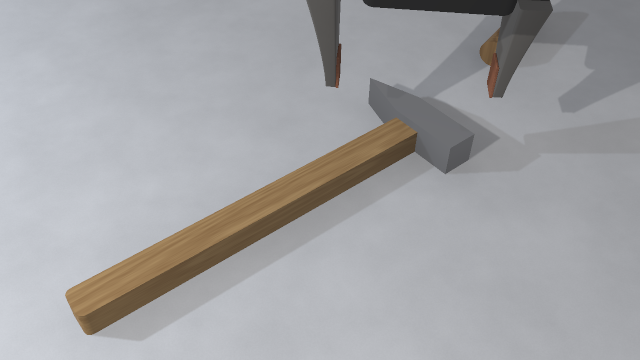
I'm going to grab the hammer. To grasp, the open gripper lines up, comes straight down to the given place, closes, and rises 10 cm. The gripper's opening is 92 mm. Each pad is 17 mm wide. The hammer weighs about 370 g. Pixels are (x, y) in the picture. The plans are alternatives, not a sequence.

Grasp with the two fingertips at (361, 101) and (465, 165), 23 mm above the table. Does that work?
No.

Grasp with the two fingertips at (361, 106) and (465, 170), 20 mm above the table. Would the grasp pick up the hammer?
No.

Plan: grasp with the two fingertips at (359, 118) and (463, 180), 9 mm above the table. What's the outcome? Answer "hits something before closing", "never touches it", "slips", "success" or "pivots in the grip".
success

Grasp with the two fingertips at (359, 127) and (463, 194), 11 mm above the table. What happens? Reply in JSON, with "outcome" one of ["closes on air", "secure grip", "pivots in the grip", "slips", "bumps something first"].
{"outcome": "secure grip"}

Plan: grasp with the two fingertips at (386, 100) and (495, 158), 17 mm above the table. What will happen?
A finger hits the hammer on the way in.

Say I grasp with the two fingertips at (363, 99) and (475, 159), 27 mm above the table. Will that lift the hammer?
No
